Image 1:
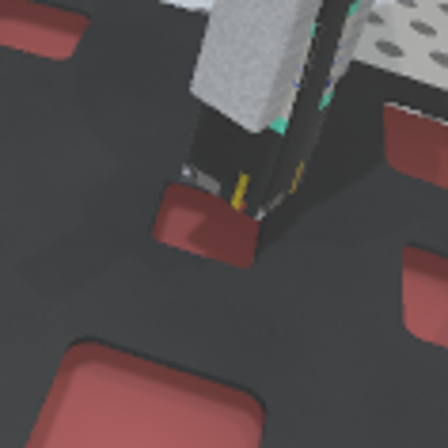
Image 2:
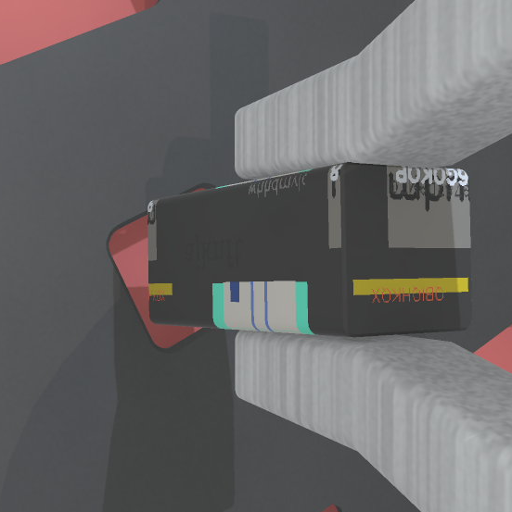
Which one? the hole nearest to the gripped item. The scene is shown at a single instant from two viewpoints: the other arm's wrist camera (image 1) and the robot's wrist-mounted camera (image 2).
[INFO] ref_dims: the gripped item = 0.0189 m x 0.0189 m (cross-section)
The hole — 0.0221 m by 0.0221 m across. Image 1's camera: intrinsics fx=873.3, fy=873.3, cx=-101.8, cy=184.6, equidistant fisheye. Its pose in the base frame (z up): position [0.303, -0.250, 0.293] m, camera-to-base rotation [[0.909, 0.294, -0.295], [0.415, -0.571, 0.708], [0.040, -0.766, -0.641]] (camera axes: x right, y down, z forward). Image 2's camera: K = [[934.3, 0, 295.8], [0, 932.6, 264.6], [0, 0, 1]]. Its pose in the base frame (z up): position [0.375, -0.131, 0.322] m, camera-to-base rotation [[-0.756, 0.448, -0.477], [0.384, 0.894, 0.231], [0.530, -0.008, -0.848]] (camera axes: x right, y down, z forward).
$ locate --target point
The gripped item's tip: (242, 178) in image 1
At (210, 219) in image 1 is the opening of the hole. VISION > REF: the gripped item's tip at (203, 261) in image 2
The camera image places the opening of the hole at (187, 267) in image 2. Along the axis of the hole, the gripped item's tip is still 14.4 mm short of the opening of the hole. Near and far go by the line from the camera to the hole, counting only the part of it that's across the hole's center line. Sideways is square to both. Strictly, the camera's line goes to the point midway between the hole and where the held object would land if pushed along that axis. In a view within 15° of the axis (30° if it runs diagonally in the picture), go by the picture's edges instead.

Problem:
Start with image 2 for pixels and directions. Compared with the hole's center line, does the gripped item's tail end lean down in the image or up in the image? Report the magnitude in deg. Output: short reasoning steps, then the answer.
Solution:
Tip at (203, 261)
30 mm back along its center line: (313, 255)
If it were straight, that would be at (307, 259)
The difference has a component of 3.7 px up in the image
At about 7.78 px/mm, that's 3.7 / 7.78 = 0.5 mm
Its tail end leans asin(0.5 / 30) = 1° that way, so its tip points down in the image
Answer: 1 degree up
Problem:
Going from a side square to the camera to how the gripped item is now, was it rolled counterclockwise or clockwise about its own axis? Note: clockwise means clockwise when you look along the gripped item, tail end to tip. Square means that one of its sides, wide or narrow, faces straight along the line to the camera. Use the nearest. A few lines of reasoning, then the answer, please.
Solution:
Across its tip, its midline runs from (202, 201) to (204, 322)
Square to the camera, that would run from (199, 201) to (206, 322)
So it's rolled about 3° clockwise
Answer: clockwise
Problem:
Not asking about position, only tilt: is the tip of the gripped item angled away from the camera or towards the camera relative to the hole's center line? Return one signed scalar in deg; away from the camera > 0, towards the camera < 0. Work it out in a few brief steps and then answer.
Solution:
Tip at (203, 261)
30 mm back along its center line: (313, 255)
If it were straight, that would be at (307, 259)
The difference has a component of 5.9 px away from the camera
At about 6.54 px/mm, that's 5.9 / 6.54 = 0.9 mm
Its tail end leans asin(0.9 / 30) = 2° that way, so its tip points towards the camera
Answer: -2
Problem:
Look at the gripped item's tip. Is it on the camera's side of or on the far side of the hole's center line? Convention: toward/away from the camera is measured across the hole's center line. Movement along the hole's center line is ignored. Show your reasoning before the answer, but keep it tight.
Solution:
Image 2: tip at (203, 261), hole at (187, 267)
Image 1: tip at (242, 178), hole at (210, 219)
Let g be the gap along the axis, d the offset away from image 2's camera, and s the offset downward in image 2
s ≈ -0.8 mm
In image 2 it looks 2.4 mm out along the axis: 0.43 g + 0.9 d + 0.01 s = 2.4
In image 1 it looks 9.9 mm out along the axis: 0.79 g + 0.23 d + 0.57 s = 9.9
Solving: g = 14.3 mm, d = -4.2 mm
Answer: camera's side
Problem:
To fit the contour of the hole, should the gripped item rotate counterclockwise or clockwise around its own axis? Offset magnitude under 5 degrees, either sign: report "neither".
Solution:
counterclockwise
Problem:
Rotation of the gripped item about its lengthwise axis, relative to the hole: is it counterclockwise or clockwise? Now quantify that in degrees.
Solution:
26 degrees clockwise
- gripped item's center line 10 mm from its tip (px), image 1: (255, 138)
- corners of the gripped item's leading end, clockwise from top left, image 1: (179, 174), (230, 139), (303, 183), (256, 223)
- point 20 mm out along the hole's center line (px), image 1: (235, 144)
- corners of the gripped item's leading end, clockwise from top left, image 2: (146, 199), (254, 203), (256, 320), (148, 324)
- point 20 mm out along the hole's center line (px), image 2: (244, 266)
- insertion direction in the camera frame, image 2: [-0.53, 0.01, 0.85]
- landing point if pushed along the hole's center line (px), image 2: (165, 262)
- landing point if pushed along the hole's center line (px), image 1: (223, 231)
